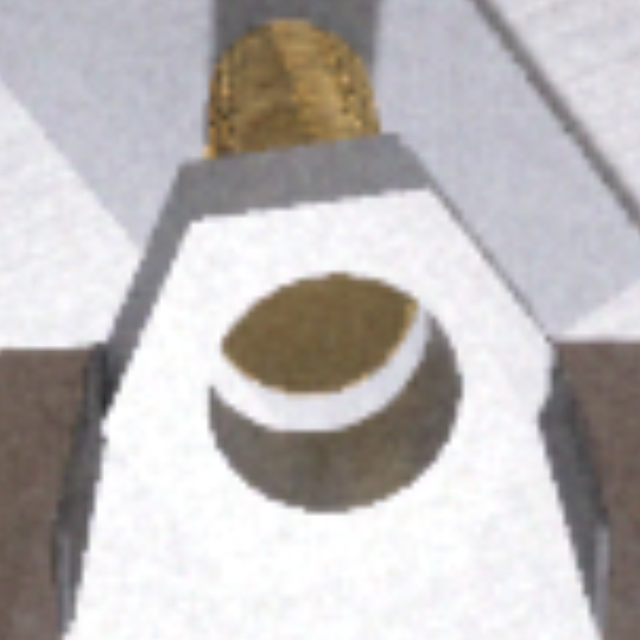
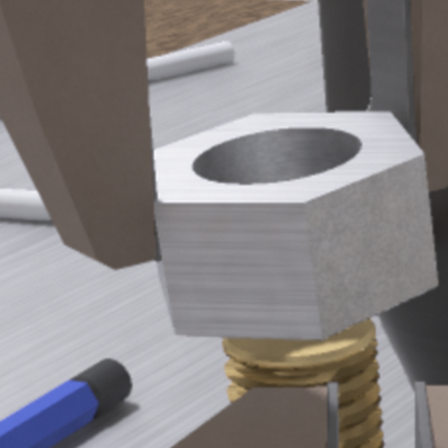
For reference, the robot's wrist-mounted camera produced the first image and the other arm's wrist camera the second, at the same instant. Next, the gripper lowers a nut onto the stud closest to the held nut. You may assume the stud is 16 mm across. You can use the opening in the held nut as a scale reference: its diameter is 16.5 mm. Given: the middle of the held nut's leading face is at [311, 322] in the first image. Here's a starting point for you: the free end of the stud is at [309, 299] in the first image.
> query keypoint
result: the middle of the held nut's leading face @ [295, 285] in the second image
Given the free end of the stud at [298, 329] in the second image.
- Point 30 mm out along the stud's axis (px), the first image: [327, 474]
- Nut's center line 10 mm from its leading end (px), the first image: [327, 375]
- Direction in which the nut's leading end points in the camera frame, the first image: [-0.09, -0.32, 0.94]
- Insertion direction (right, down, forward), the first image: [-0.02, -0.33, 0.94]
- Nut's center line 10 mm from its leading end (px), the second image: [281, 190]
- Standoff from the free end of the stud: 4.7 mm
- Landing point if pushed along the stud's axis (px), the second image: [298, 329]
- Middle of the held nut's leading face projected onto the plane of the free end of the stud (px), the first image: [309, 299]
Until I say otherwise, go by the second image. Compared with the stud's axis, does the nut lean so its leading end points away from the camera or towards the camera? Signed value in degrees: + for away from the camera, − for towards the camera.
2.5
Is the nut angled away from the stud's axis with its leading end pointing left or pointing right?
Right
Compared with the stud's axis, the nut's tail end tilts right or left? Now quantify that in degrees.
3.1° left
